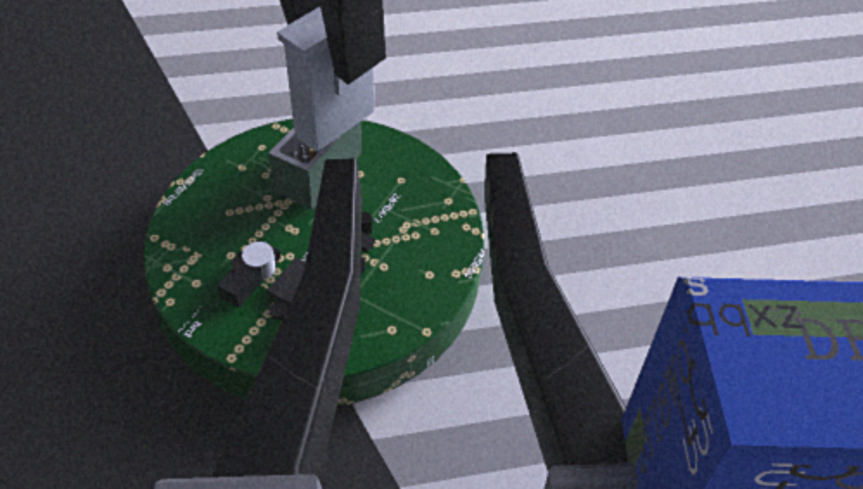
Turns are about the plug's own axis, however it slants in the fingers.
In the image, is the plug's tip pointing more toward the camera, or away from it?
away

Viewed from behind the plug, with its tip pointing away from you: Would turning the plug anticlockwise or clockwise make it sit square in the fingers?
clockwise

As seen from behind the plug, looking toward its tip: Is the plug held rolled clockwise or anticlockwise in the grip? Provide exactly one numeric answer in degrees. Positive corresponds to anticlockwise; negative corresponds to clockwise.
+4

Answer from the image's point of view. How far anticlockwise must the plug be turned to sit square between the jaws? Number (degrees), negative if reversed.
-4

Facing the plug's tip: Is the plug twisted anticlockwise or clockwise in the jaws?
clockwise
